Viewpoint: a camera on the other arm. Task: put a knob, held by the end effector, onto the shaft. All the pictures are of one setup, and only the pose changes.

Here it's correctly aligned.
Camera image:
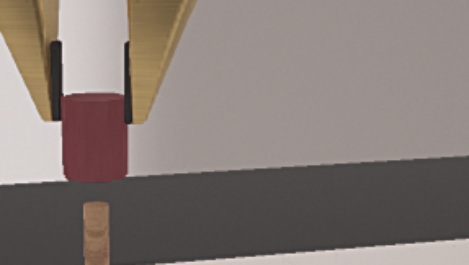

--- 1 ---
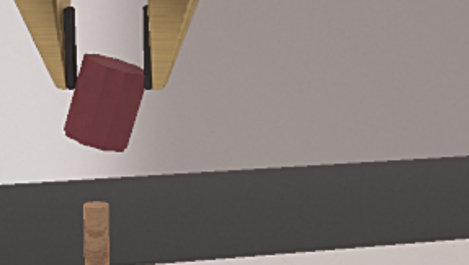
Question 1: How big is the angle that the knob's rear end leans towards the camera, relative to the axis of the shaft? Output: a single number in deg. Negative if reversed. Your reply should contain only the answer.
3.9
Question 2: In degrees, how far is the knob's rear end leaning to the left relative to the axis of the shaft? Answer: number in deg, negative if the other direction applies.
-16.7
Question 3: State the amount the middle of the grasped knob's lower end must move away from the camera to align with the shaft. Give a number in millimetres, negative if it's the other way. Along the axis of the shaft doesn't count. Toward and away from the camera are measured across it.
-1.8
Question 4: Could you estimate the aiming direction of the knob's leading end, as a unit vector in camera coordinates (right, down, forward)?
[-0.27, 0.89, 0.36]

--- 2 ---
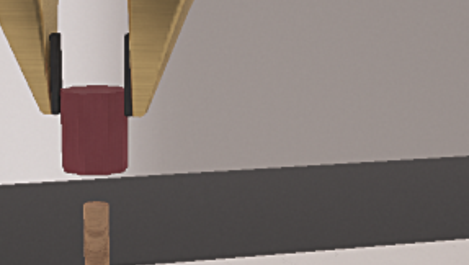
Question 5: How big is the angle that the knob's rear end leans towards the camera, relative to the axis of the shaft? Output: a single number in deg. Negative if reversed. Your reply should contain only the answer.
0.0
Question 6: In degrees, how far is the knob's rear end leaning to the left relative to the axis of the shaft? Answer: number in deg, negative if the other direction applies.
0.0
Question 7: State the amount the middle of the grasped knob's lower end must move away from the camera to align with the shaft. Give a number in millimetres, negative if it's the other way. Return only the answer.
1.8
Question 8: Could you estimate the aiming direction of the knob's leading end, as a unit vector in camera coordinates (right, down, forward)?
[0.01, 0.95, 0.31]

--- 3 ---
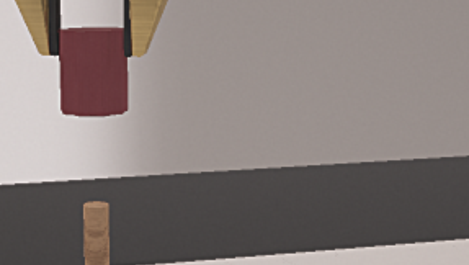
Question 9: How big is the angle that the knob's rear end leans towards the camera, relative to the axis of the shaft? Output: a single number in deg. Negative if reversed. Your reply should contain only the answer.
0.0
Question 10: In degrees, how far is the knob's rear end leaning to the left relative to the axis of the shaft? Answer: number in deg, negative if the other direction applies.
0.0
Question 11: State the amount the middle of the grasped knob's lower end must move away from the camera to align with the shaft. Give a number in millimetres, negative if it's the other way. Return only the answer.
0.0
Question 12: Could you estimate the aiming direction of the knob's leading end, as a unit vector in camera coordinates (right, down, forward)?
[0.01, 0.95, 0.31]

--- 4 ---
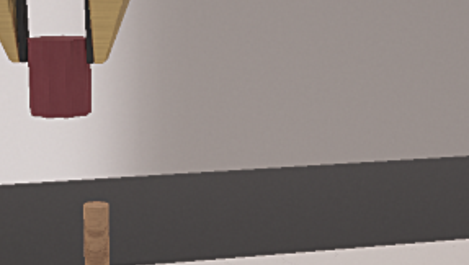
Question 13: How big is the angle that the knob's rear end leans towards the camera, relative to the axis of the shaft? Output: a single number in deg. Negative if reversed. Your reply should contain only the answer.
0.0
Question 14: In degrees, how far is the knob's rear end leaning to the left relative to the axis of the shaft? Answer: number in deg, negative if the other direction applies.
0.0
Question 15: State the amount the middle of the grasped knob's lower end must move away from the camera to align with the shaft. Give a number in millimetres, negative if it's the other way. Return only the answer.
-23.1
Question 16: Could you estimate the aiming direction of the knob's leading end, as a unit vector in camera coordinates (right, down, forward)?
[0.01, 0.95, 0.31]

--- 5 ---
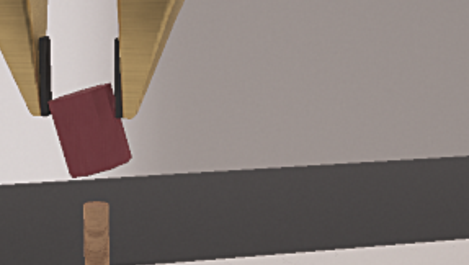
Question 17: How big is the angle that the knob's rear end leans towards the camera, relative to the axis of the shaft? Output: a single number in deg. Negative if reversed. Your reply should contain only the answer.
-3.7
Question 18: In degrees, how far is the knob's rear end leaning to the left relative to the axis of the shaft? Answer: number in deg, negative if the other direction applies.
15.5
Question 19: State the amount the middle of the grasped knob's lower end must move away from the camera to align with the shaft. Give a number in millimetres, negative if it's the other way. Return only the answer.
-3.8
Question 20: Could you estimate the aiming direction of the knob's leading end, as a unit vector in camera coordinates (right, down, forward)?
[0.28, 0.93, 0.24]

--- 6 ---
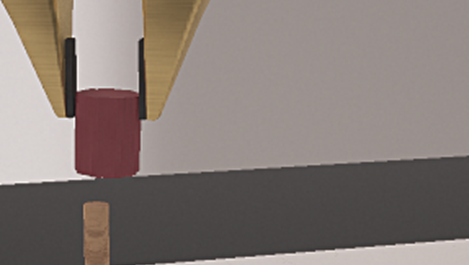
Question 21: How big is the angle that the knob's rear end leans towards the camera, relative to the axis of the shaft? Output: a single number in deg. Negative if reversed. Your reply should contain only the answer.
0.6
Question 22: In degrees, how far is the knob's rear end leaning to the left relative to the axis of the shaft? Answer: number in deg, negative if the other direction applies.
-2.3
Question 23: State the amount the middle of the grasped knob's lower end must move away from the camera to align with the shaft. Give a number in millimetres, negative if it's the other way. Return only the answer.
-3.2
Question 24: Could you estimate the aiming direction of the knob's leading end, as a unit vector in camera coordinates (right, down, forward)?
[-0.03, 0.95, 0.32]

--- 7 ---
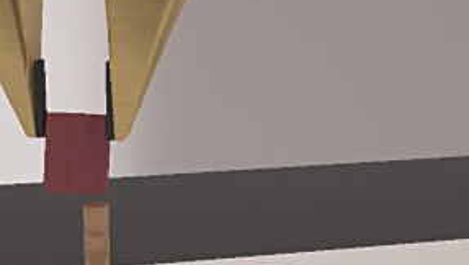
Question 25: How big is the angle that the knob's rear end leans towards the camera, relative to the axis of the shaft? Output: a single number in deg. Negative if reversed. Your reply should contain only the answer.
-9.9
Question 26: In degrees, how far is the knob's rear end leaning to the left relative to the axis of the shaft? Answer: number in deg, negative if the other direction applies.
-3.7
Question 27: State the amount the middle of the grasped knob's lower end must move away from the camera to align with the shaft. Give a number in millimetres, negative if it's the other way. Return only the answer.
-2.2
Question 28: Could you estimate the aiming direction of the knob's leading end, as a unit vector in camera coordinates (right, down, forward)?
[-0.05, 0.99, 0.14]
